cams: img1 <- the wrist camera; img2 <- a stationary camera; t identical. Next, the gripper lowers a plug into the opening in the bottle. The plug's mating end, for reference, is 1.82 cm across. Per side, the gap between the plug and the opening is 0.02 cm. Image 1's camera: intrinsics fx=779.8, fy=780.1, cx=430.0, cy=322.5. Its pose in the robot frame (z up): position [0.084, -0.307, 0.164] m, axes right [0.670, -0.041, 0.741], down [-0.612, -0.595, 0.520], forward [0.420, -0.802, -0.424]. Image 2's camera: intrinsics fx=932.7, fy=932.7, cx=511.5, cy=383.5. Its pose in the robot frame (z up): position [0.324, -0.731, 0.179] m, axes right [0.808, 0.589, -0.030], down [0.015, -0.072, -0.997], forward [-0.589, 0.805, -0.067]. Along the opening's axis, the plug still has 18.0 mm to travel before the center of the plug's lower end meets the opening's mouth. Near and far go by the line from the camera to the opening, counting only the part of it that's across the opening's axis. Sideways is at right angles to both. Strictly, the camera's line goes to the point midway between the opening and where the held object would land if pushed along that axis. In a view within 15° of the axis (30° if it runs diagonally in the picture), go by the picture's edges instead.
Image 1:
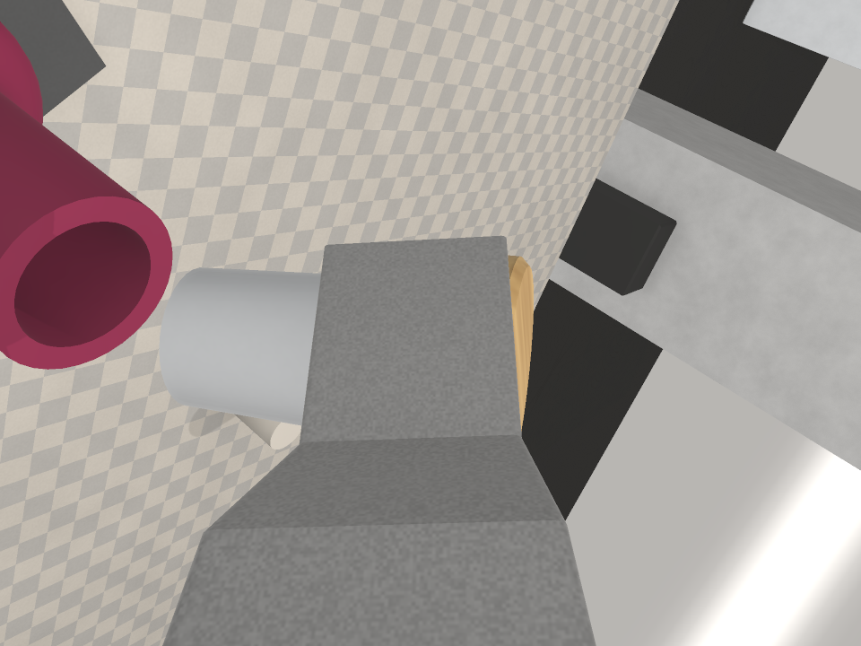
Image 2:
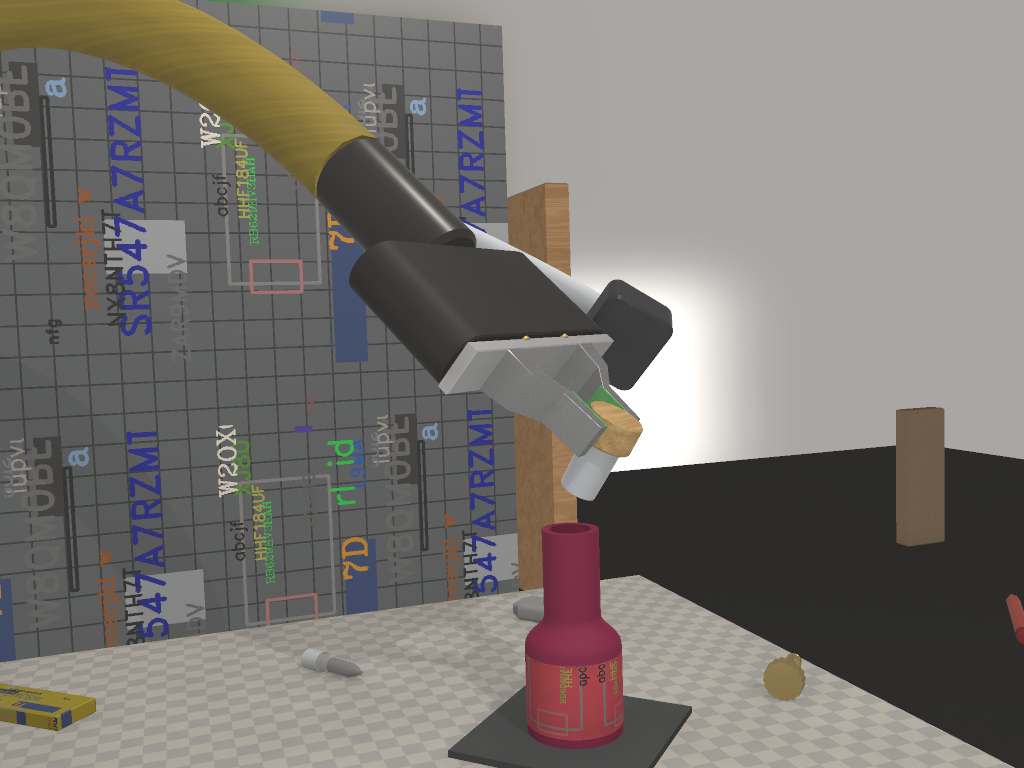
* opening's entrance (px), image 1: (87, 286)
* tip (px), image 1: (198, 336)
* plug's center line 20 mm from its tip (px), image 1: (354, 353)
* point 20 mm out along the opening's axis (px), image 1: (180, 370)
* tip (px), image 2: (577, 489)
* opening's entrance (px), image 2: (570, 528)
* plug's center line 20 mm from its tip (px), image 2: (598, 451)
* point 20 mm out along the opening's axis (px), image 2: (568, 484)
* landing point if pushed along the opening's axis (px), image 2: (578, 529)
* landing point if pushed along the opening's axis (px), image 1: (114, 264)
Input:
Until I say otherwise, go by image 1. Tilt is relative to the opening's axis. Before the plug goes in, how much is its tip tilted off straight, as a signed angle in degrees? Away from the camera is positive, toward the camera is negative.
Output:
-2°
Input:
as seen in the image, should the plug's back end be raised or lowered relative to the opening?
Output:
it should be lowered.
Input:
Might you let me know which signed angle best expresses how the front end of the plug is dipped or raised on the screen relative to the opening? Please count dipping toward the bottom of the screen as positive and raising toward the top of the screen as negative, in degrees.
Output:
+30°
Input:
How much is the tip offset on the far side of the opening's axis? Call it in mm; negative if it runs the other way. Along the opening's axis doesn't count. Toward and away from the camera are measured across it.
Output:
0.6
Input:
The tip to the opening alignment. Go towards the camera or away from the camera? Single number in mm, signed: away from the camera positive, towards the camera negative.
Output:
-0.6
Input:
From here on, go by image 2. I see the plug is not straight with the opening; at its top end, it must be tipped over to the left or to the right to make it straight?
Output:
It must be tipped to the left.
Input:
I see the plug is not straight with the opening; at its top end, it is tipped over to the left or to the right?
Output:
It is tipped to the right.
